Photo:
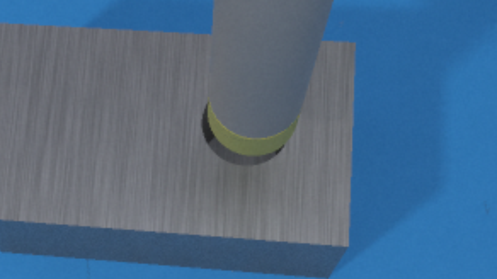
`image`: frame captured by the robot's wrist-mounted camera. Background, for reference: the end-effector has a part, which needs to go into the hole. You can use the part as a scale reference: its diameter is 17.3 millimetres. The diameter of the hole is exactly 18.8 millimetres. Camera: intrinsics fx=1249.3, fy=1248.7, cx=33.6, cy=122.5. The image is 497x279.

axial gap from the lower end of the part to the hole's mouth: 23.5 mm
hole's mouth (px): [246, 123]
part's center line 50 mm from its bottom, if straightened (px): [268, 20]
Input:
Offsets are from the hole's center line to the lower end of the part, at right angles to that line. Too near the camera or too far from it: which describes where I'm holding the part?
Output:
Too near the camera.
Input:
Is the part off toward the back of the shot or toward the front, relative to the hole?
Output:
Toward the front
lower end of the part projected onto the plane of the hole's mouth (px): [247, 146]
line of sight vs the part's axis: 17 degrees
